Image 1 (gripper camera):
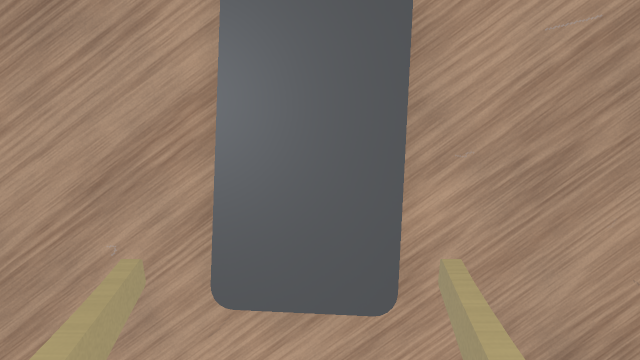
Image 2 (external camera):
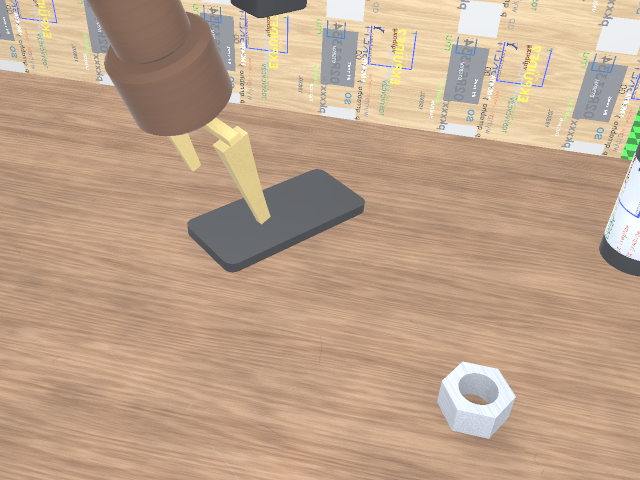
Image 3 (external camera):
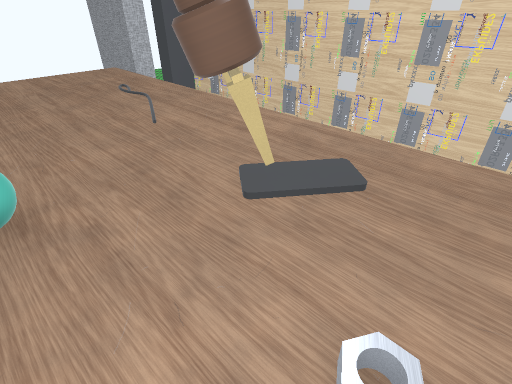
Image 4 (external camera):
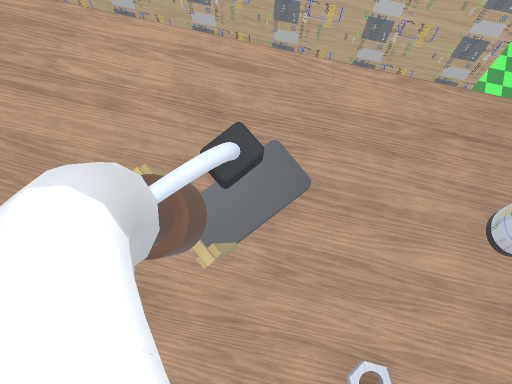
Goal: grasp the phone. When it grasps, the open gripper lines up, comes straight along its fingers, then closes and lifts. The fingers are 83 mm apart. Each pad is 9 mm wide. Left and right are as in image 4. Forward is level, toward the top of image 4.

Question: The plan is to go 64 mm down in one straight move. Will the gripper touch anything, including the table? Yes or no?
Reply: Yes
